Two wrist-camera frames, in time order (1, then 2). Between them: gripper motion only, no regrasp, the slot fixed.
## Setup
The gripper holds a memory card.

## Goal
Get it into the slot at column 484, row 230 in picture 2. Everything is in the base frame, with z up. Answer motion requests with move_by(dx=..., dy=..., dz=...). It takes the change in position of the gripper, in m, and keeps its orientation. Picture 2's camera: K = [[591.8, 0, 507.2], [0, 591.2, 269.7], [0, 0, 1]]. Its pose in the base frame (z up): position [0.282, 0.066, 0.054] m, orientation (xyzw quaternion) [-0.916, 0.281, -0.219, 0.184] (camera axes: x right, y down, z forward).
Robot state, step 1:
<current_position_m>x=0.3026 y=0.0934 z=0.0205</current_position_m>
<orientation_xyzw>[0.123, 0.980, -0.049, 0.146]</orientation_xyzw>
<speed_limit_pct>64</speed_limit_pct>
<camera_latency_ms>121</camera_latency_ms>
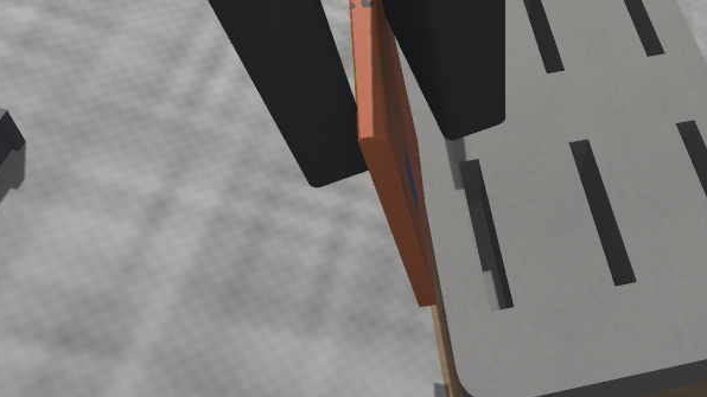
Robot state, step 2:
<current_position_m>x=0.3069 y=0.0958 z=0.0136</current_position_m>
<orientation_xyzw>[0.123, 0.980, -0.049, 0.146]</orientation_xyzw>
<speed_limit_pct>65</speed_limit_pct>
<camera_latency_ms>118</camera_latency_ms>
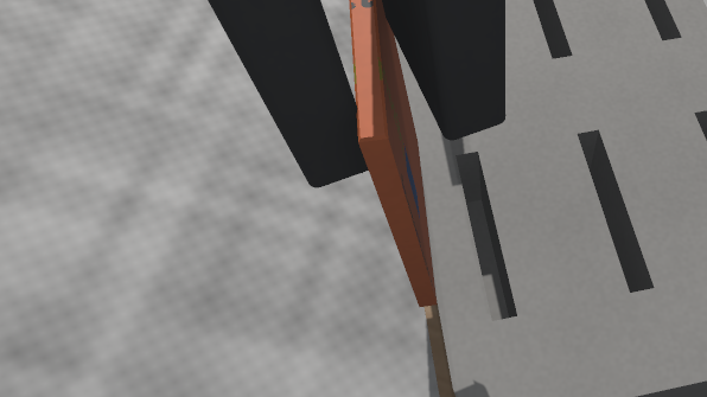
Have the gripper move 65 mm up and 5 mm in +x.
move_by(dx=0.0050, dy=0.0000, dz=0.0650)
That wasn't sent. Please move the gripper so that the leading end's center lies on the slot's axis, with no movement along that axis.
move_by(dx=0.0060, dy=-0.0051, dz=0.0025)
